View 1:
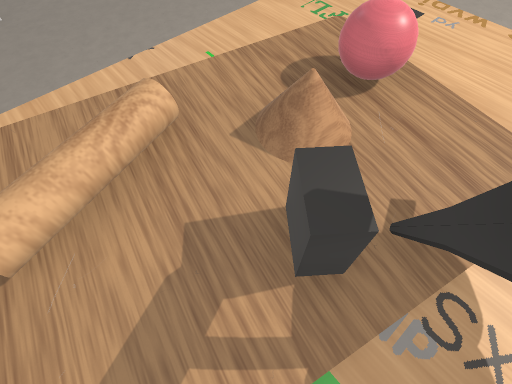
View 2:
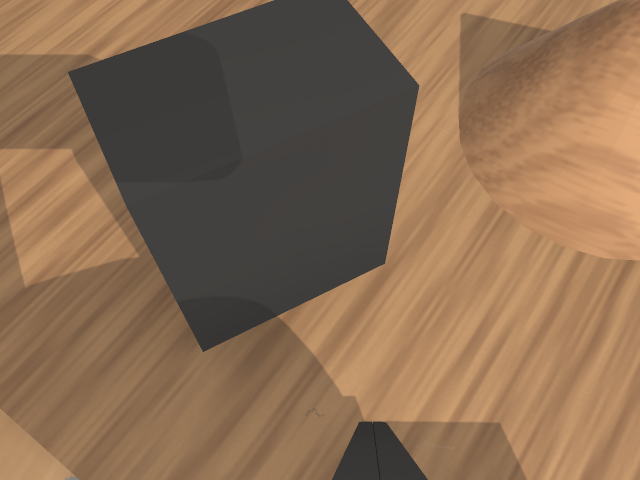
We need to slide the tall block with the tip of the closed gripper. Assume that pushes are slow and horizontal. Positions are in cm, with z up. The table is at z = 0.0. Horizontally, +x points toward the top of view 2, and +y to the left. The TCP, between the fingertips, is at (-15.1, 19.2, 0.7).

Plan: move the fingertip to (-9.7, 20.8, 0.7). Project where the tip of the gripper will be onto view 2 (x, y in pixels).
(303, 213)

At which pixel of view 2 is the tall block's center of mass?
(259, 187)

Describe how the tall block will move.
It slides, and turns counterclockwise by about 35° (seen from above).
